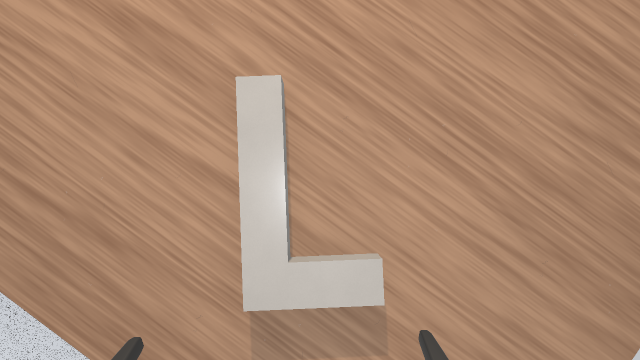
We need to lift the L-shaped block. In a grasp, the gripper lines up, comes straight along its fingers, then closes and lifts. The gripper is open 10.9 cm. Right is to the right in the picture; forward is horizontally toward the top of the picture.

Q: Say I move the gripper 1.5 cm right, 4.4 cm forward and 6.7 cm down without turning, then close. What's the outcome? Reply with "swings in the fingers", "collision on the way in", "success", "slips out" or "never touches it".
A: success

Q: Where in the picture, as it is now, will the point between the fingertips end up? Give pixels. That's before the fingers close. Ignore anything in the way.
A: [318, 212]

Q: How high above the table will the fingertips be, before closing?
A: 0.9 cm

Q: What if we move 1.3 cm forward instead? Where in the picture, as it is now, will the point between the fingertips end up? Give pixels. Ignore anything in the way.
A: [281, 304]

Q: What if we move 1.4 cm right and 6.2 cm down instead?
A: [317, 288]

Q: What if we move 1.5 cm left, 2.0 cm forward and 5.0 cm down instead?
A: [266, 259]

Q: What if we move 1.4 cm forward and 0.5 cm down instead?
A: [282, 299]
